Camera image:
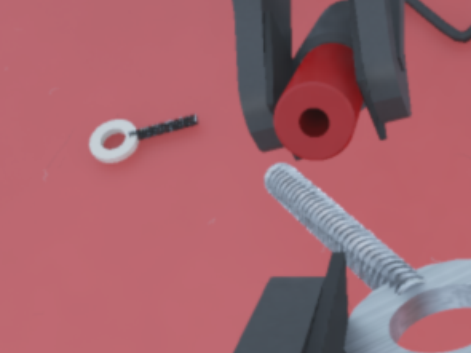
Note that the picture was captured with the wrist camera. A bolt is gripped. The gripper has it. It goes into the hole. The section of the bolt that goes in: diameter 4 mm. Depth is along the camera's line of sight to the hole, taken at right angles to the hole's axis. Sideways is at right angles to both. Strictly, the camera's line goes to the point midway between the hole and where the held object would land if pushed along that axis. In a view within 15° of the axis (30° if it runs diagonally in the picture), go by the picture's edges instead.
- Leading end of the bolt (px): (279, 178)
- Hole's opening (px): (314, 122)
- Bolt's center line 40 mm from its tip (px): (450, 331)
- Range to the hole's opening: 13.5 cm
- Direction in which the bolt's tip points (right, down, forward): [-0.42, -0.35, 0.84]
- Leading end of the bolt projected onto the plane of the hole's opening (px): (306, 120)

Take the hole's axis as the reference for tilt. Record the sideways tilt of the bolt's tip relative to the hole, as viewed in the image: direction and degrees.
Left, 26°

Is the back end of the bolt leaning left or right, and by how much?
Right, 26°

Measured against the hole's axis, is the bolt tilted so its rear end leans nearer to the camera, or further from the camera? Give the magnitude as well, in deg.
Nearer, 13°

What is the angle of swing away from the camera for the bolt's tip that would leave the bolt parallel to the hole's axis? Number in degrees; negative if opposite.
-13
